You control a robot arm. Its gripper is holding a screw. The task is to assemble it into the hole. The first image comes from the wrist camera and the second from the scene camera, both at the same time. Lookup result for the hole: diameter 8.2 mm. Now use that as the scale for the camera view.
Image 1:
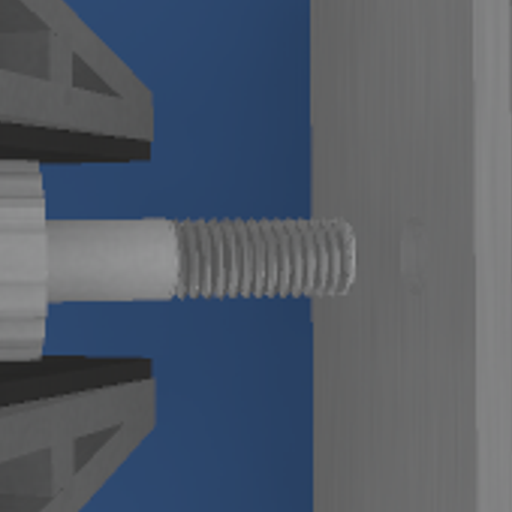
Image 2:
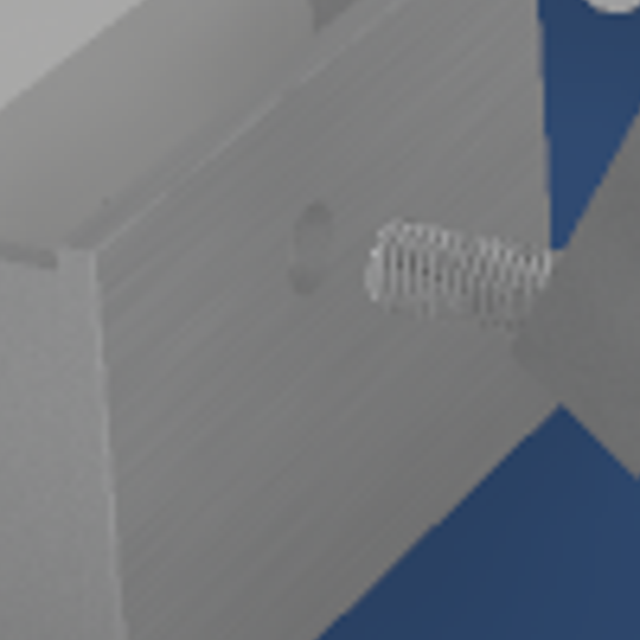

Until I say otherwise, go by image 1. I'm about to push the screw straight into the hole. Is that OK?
Yes. It's lined up and straight, so guide it straight in.

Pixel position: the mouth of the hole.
[414, 256]

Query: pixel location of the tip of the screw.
[344, 257]

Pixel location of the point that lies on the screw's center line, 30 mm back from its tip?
[40, 260]

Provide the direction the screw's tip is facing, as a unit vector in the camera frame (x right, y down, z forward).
[0.95, -0.01, 0.31]

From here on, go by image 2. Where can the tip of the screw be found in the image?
[387, 264]

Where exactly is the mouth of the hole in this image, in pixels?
[311, 249]

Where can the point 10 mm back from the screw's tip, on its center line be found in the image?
[491, 284]

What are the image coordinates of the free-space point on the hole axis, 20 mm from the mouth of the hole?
[517, 289]

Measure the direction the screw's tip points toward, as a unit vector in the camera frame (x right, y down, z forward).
[-0.87, -0.08, 0.49]

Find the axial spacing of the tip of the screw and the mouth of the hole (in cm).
0.75 cm

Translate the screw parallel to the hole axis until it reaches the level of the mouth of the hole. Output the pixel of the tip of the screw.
[311, 249]

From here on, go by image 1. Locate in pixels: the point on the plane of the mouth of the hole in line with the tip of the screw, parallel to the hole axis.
[414, 256]
